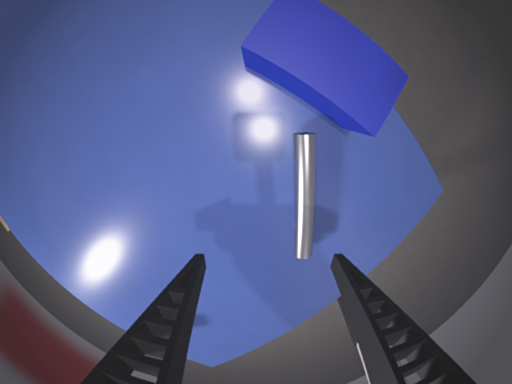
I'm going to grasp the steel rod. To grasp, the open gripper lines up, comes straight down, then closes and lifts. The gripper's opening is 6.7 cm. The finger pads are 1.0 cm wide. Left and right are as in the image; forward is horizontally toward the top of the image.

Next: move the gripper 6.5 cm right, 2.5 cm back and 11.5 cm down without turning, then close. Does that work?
Yes.

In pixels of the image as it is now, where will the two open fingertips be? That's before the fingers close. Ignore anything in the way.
[291, 206] and [348, 206]

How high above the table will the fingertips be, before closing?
0.7 cm

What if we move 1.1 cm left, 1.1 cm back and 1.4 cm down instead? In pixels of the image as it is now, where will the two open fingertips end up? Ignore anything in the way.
[194, 258] and [304, 260]

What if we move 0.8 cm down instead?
[208, 251] and [328, 251]

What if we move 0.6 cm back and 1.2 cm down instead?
[210, 254] and [323, 254]

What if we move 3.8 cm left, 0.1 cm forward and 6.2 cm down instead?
[175, 205] and [258, 207]
